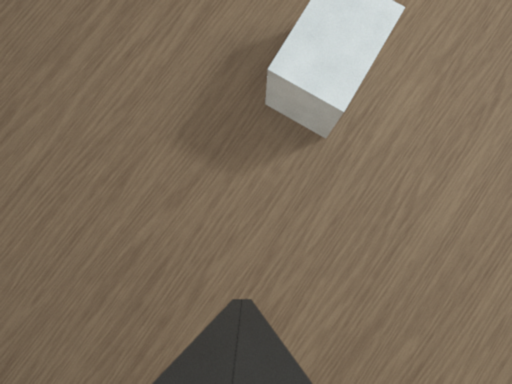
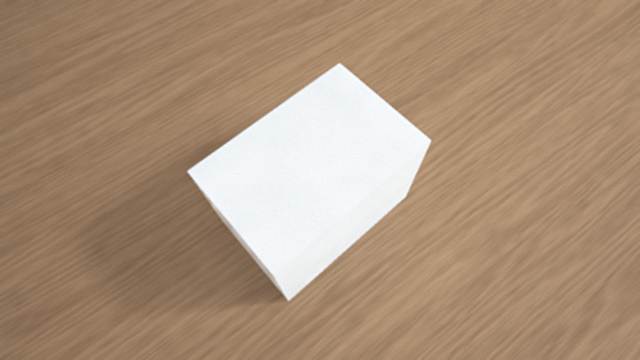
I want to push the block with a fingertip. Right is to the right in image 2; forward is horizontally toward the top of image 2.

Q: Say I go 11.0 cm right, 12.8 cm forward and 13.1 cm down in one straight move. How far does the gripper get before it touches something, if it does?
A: About 14.4 cm
